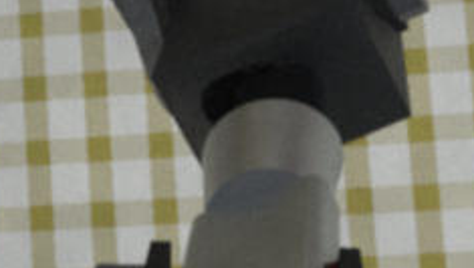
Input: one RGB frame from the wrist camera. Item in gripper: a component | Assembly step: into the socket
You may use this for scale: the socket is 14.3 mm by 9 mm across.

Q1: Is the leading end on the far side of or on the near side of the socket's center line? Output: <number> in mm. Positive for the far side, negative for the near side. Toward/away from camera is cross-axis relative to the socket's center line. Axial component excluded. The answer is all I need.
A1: -3
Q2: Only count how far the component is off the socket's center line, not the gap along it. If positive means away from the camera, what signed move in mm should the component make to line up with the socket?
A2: +3 mm
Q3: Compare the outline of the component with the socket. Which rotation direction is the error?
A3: Clockwise
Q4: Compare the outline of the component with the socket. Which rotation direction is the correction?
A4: Counterclockwise
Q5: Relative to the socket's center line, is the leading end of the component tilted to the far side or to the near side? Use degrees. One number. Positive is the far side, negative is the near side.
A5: 0
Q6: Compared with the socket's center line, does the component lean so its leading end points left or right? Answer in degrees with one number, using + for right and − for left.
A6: 0
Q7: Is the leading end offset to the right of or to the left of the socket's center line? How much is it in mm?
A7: 5 mm right
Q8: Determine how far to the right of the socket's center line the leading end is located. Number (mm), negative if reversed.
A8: 5
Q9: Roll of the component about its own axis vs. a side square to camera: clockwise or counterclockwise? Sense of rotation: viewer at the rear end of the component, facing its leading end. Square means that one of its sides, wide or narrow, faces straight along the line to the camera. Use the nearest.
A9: Counterclockwise
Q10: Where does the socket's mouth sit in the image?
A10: (245, 96)
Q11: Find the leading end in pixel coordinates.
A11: (280, 93)
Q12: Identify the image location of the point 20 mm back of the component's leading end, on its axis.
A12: (272, 159)
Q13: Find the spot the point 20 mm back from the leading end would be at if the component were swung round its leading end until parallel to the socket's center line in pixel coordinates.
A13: (272, 159)
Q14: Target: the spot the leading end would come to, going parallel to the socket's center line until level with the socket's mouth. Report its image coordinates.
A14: (281, 86)
